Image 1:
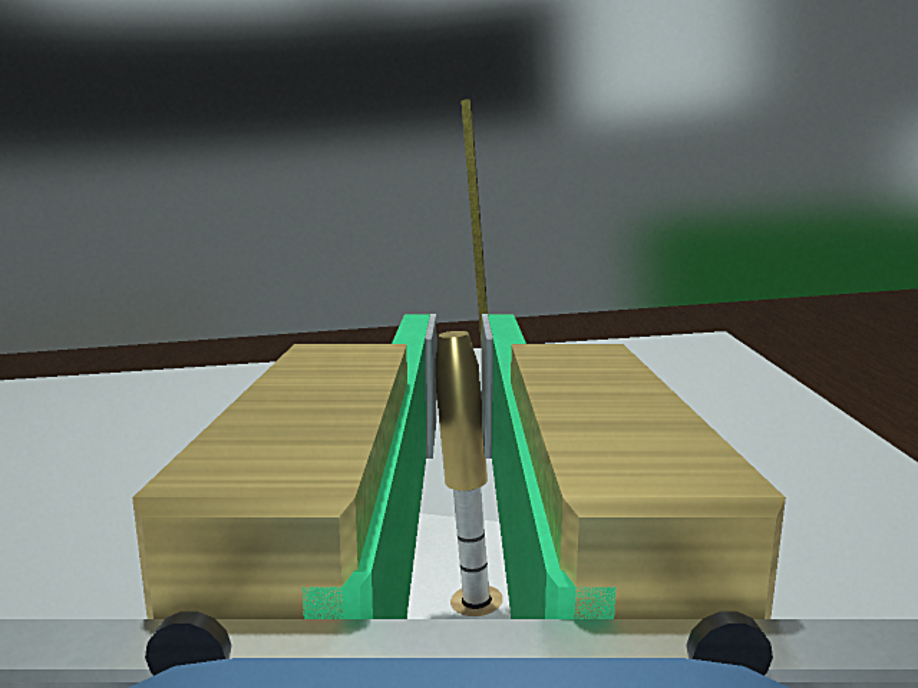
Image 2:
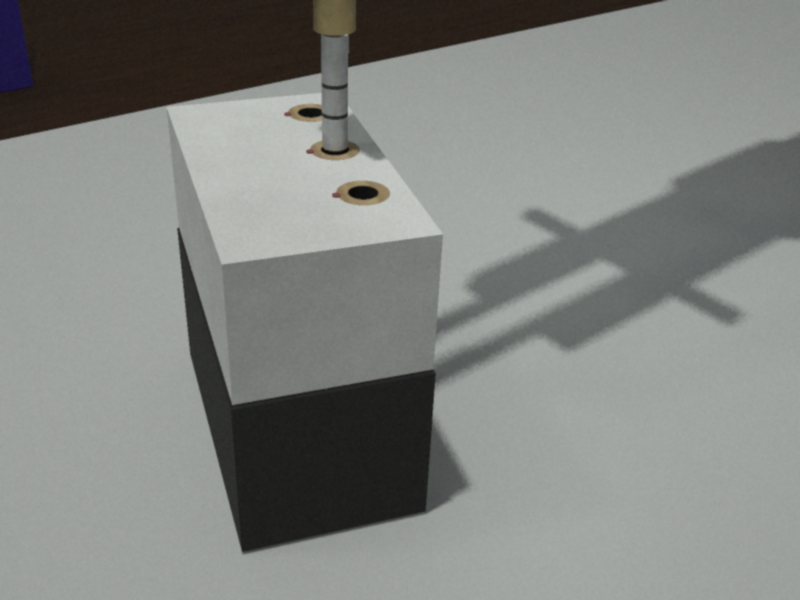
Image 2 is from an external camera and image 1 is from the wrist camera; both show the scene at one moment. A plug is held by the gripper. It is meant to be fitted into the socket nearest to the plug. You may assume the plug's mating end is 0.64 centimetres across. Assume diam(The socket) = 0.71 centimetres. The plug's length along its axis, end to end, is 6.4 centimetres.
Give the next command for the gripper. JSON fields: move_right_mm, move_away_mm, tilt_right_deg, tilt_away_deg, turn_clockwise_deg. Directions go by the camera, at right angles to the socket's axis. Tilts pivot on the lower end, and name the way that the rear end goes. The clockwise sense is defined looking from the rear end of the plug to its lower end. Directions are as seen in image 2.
{"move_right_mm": 0.0, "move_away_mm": 0.0, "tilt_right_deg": 0, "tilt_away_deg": 0, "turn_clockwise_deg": 0}
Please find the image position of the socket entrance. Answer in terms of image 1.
[476, 599]
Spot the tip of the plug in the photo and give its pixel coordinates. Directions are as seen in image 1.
[476, 599]
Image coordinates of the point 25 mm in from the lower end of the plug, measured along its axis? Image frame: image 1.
[468, 501]
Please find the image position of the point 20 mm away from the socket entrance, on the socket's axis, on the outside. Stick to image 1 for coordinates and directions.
[469, 522]
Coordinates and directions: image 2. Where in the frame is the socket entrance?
[334, 149]
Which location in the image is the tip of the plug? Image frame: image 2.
[335, 149]
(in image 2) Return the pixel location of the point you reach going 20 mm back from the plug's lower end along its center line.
[334, 70]
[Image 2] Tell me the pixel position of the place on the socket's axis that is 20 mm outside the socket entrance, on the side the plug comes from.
[335, 71]
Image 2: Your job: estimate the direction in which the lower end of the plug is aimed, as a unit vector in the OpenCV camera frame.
[-0.03, 0.83, 0.55]
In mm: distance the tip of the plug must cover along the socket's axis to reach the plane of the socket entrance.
0.2 mm
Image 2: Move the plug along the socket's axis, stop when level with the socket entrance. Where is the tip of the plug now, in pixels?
[335, 149]
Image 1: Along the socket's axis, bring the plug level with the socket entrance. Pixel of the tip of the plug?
[476, 599]
